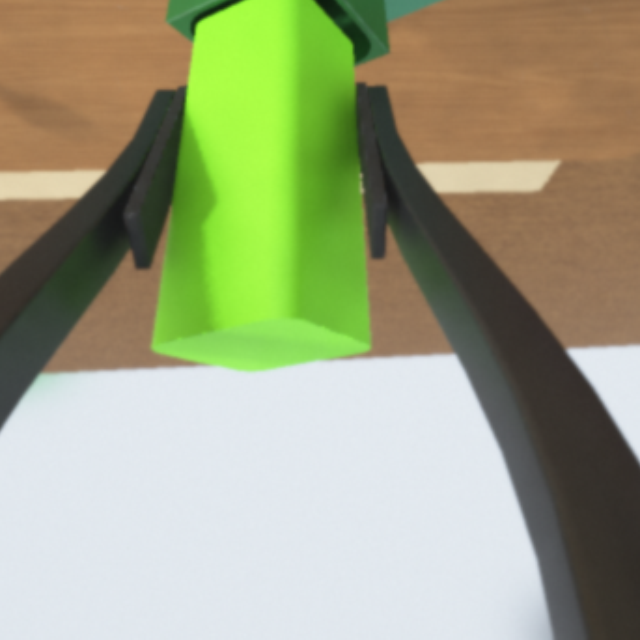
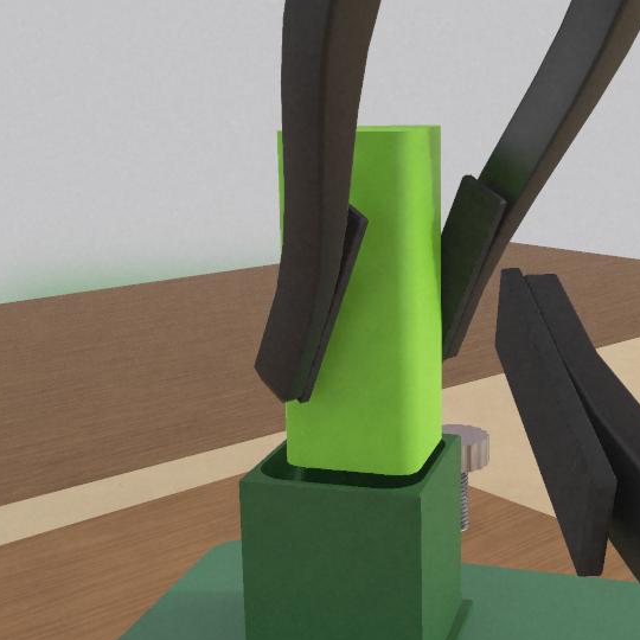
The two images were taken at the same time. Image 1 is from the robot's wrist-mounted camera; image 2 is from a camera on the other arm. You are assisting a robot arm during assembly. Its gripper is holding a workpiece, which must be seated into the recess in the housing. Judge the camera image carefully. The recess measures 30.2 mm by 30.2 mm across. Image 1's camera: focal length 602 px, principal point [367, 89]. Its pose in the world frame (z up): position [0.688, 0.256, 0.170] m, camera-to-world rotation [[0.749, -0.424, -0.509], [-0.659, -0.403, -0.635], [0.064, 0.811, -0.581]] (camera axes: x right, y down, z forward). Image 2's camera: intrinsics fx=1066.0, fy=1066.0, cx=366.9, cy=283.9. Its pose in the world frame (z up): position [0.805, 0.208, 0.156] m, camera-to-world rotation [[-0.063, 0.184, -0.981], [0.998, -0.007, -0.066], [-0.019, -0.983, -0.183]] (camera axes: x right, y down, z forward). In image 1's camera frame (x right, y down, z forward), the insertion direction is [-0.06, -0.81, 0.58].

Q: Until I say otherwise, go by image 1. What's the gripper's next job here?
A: It's lined up and straight, so slide it straight in.

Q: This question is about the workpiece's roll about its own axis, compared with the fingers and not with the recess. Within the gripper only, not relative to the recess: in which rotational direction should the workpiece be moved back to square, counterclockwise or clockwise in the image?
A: Clockwise

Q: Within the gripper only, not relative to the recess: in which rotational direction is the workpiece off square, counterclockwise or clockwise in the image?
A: Counterclockwise
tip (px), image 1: [276, 39]
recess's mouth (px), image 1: [283, 39]
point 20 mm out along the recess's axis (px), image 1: [281, 121]
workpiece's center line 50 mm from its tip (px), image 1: [268, 287]
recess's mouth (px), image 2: [355, 455]
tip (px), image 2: [366, 448]
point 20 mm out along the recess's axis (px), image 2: [353, 350]
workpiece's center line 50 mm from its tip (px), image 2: [362, 178]
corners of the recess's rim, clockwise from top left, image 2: [249, 476], [306, 424], [452, 435], [414, 492]
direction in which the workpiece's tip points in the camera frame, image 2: [0.02, 0.98, 0.18]
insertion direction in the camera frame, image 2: [0.02, 0.98, 0.18]
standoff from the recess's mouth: 1.5 mm
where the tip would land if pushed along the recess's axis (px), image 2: [366, 456]
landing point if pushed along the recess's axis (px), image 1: [277, 33]
